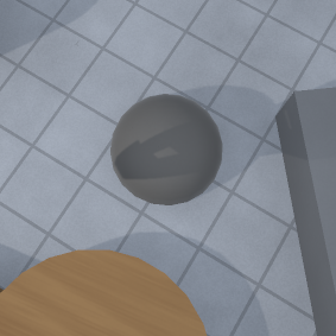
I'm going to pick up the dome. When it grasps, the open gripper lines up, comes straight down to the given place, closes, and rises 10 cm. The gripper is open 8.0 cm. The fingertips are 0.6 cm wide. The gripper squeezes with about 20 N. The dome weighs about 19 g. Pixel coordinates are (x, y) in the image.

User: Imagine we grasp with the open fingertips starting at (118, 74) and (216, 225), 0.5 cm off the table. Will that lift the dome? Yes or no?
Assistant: Yes
